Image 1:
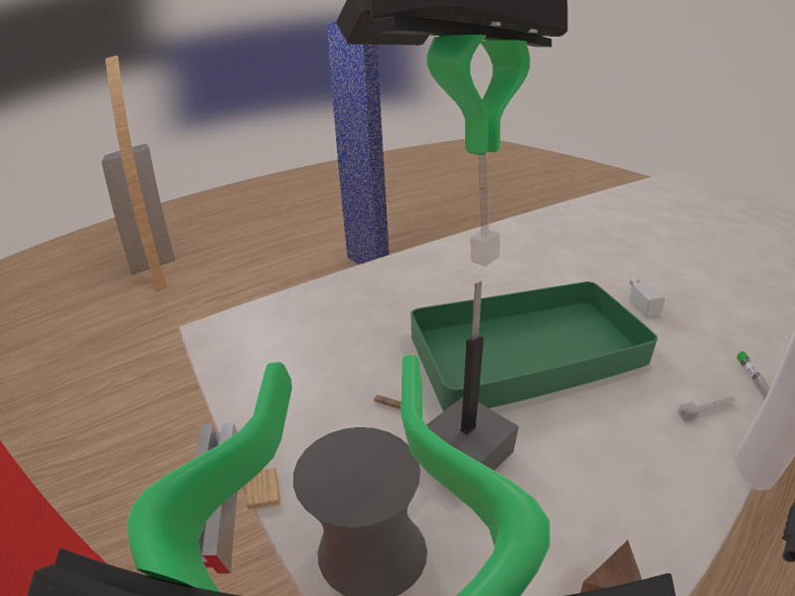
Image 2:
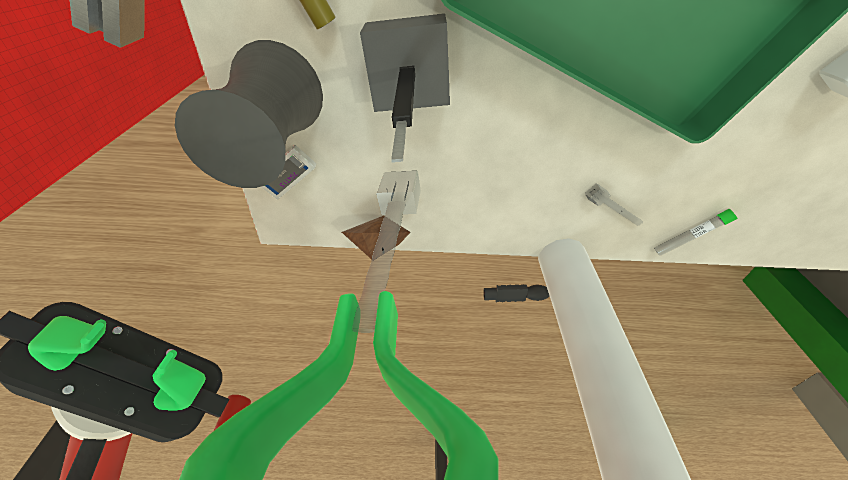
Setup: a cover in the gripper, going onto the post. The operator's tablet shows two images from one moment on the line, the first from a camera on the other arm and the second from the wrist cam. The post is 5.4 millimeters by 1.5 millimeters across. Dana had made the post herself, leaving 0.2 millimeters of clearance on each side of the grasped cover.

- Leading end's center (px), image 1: [485, 259]
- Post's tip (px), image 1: [478, 282]
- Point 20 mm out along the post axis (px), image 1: [479, 252]
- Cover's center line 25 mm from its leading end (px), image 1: [484, 221]
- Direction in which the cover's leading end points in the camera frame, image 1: [0.12, 0.82, 0.56]
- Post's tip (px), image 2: [397, 160]
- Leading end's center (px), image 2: [402, 181]
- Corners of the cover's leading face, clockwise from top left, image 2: [383, 171], [417, 170], [421, 191], [388, 193]
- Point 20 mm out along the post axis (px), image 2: [394, 184]
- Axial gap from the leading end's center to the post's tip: 15 mm
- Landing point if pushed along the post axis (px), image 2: [404, 164]
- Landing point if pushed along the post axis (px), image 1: [484, 281]
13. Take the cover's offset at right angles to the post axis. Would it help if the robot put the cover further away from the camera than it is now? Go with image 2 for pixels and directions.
No
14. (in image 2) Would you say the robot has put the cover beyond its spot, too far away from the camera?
Yes
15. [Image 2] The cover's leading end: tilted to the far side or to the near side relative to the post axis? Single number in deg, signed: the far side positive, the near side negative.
-1.6
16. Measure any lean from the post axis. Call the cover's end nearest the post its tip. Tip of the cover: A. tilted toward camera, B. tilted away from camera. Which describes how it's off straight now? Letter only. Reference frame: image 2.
A
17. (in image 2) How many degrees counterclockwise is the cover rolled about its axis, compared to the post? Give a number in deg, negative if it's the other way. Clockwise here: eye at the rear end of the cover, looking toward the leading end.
1.6
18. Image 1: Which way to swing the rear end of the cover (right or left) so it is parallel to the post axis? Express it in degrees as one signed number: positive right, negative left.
3.1
